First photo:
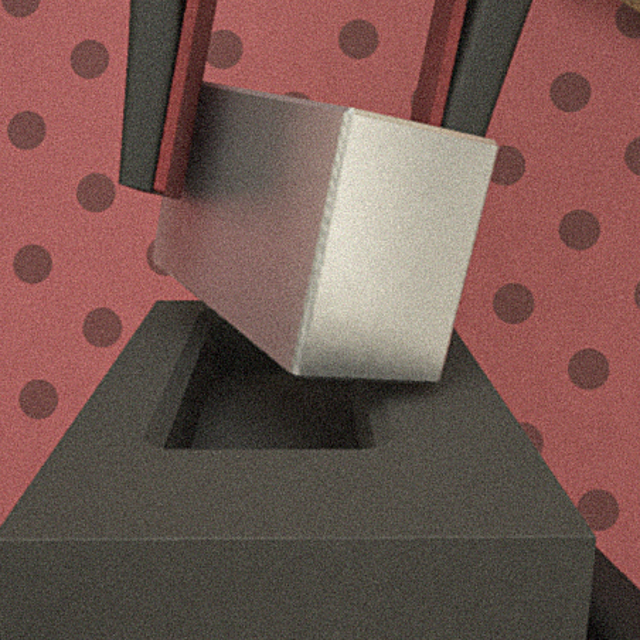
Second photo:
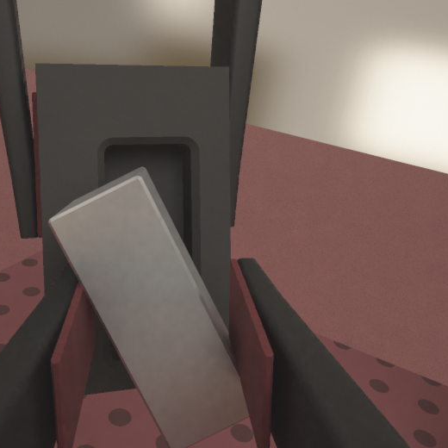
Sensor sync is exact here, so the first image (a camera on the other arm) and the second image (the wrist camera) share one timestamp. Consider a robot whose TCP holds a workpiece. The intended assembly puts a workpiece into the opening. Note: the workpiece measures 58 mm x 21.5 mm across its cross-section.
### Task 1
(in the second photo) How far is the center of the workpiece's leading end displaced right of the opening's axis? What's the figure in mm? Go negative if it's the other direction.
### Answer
+0.4
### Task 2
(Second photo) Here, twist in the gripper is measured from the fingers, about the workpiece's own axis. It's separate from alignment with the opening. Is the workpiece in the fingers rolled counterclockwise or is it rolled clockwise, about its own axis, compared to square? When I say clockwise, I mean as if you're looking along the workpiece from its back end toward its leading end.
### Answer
counterclockwise
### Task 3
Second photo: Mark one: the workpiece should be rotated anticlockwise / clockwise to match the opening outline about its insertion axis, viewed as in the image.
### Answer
clockwise
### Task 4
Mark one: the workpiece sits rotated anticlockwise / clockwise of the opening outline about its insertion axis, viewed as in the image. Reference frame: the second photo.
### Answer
anticlockwise
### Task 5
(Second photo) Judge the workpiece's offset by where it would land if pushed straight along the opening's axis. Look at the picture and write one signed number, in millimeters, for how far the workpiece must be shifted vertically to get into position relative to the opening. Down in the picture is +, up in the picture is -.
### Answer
-5.8 mm
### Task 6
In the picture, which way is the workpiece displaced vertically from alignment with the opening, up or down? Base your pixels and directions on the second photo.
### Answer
Down
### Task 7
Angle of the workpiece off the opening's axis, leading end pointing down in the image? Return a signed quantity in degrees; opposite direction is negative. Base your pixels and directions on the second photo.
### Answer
-1
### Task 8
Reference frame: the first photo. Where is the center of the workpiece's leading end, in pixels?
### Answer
(274, 314)
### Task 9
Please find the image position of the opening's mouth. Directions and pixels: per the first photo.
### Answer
(275, 360)
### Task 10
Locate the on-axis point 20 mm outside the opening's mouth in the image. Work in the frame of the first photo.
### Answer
(275, 222)
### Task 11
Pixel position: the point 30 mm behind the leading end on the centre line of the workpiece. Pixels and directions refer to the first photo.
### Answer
(315, 111)
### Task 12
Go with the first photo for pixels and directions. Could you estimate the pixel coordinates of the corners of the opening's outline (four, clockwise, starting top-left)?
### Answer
(211, 310), (348, 310), (379, 442), (158, 442)
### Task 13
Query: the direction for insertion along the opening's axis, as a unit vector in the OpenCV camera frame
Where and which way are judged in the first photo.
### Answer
[-0.01, 0.96, 0.27]
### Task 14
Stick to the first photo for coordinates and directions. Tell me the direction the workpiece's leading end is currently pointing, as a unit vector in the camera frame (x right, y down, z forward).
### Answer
[-0.20, 0.95, 0.24]
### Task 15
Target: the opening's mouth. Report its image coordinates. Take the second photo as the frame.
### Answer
(151, 253)
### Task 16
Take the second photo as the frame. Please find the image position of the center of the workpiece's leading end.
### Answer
(157, 279)
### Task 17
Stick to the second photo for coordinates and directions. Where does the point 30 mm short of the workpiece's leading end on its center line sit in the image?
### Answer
(156, 318)
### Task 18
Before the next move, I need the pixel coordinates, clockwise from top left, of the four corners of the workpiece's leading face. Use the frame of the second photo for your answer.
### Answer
(74, 202), (143, 168), (236, 352), (170, 384)
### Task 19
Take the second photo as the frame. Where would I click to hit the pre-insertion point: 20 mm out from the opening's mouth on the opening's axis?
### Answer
(166, 270)
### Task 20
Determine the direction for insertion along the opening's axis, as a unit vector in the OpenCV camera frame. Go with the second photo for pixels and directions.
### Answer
[-0.24, -0.08, 0.97]
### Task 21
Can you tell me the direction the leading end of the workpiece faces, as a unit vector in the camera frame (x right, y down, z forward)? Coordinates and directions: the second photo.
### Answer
[-0.04, -0.10, 0.99]
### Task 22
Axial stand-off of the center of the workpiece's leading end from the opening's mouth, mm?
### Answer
5.4 mm
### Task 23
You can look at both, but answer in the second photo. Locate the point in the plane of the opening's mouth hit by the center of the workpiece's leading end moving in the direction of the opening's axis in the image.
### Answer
(153, 274)
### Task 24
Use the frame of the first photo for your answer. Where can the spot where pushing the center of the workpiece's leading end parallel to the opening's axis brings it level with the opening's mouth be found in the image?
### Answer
(274, 349)
